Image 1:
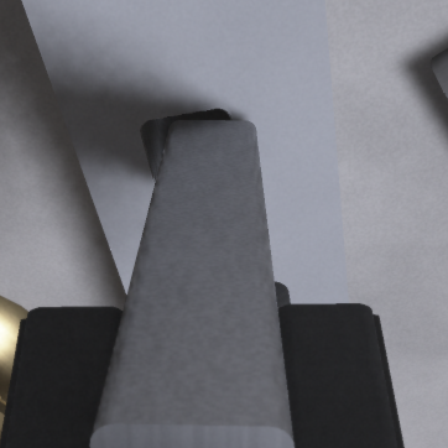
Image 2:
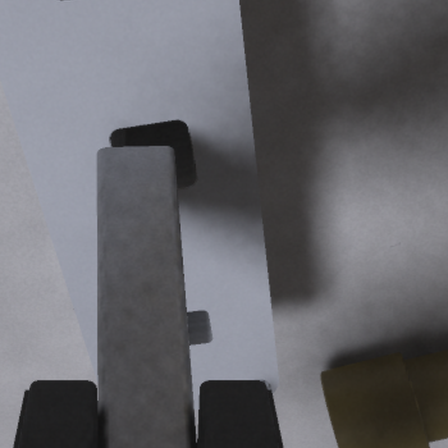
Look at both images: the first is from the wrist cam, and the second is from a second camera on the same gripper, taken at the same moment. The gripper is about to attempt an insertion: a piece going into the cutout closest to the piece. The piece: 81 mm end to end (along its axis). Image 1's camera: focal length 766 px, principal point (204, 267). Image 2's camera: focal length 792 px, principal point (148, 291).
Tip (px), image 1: (212, 162)
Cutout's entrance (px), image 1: (191, 152)
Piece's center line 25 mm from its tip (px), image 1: (209, 219)
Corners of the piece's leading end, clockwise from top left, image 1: (168, 120), (256, 120), (254, 203), (170, 202)
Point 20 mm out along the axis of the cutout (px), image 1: (192, 226)
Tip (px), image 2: (136, 172)
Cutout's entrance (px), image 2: (154, 159)
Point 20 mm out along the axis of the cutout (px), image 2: (153, 218)
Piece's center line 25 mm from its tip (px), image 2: (140, 280)
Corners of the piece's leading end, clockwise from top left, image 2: (96, 147), (175, 145), (172, 196), (99, 198)
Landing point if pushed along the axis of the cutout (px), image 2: (136, 162)
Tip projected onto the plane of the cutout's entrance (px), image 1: (211, 149)
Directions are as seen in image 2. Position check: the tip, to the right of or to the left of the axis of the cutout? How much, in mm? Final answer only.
Left, 3 mm
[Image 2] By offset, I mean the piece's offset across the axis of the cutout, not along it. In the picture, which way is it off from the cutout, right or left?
left
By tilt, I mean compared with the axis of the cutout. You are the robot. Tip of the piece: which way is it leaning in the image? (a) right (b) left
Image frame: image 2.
b
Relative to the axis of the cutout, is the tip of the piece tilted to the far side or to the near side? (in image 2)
Near side
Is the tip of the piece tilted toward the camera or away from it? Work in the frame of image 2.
toward
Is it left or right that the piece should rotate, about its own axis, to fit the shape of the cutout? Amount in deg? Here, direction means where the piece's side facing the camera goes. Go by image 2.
Left, 10°
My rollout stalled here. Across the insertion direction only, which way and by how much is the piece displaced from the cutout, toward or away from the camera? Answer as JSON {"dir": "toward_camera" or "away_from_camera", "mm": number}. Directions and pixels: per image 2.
{"dir": "away_from_camera", "mm": 1}
